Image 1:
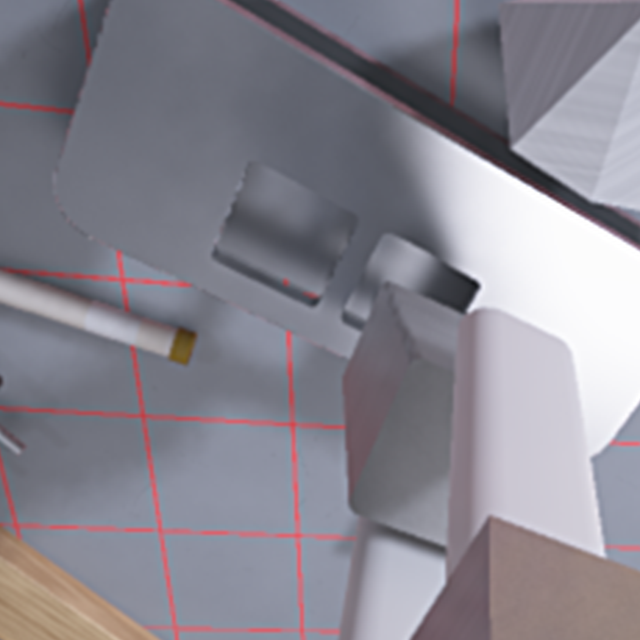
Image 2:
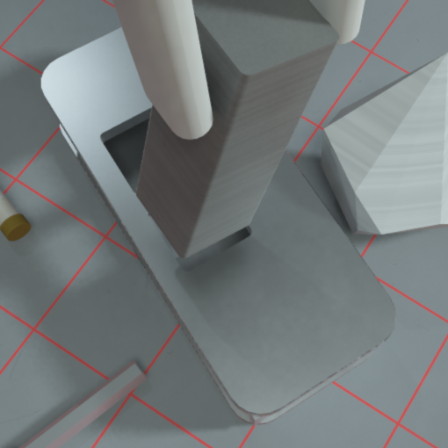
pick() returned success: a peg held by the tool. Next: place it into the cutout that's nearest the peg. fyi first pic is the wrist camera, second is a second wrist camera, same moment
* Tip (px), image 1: (415, 355)
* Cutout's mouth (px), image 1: (410, 302)
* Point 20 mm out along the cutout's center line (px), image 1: (408, 334)
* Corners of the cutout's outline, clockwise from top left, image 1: (385, 230), (484, 283), (434, 367), (338, 321)
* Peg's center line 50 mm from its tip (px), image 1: (435, 407)
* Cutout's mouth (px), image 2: (199, 221)
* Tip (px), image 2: (193, 207)
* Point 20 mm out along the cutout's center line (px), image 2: (195, 199)
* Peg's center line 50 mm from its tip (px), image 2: (224, 113)
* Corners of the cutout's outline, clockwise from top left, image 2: (144, 209), (212, 171), (254, 233), (185, 273)
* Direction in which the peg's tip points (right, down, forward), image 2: [-0.27, 0.44, 0.86]
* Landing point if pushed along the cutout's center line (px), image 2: (197, 232)
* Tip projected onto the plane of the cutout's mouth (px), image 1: (418, 316)
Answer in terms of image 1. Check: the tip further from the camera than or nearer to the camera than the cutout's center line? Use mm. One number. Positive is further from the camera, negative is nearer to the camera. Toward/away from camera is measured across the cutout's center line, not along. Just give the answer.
3.8
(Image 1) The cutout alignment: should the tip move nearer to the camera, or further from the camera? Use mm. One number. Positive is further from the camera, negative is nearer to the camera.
-3.8
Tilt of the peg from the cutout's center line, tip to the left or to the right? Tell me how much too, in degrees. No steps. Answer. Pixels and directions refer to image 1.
Left, 5°
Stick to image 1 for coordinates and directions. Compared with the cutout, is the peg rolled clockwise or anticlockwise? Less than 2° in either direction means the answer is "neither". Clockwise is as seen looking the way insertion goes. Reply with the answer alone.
Anticlockwise
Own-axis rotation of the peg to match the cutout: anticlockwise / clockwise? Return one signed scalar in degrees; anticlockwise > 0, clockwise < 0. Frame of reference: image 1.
-3
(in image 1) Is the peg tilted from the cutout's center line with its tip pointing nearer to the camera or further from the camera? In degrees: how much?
Further, 15°
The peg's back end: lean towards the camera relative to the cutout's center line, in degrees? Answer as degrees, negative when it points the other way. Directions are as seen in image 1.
15
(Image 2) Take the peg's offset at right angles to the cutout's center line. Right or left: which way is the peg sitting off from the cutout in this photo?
left
